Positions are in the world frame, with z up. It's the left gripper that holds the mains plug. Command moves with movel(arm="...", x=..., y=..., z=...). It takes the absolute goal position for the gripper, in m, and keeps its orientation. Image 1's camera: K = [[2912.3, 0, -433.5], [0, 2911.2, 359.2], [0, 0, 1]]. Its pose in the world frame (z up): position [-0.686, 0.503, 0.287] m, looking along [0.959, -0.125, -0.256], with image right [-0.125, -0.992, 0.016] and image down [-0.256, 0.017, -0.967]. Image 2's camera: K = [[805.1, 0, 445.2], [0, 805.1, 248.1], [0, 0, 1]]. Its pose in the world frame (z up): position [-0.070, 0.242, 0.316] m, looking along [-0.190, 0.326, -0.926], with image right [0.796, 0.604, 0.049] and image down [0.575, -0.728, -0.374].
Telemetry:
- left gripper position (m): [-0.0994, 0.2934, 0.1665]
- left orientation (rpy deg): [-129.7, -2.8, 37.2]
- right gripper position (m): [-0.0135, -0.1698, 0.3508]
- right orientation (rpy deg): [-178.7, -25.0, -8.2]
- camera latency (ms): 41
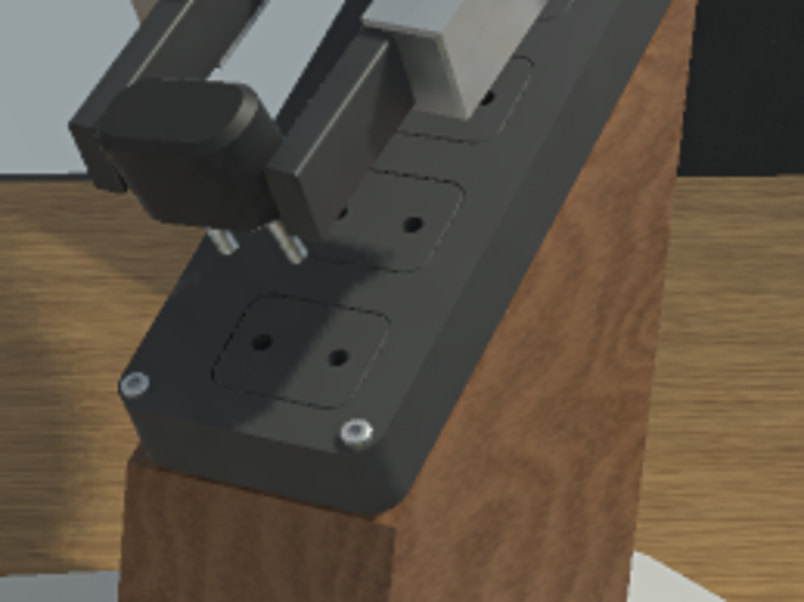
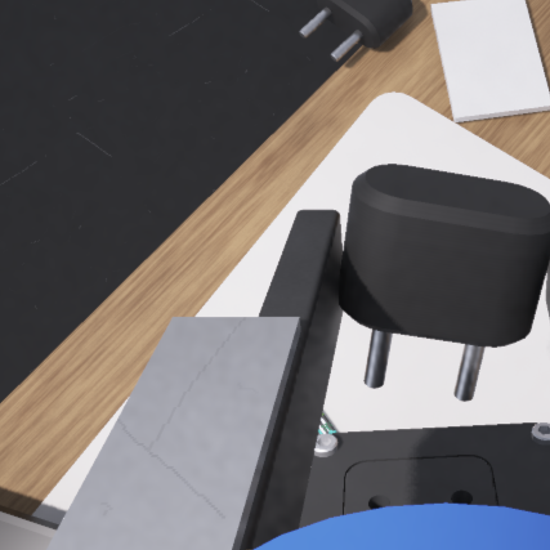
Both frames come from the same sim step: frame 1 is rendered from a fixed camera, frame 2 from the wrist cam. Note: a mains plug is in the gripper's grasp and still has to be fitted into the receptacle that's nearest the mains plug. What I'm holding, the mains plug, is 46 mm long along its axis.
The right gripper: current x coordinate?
-0.0135 m
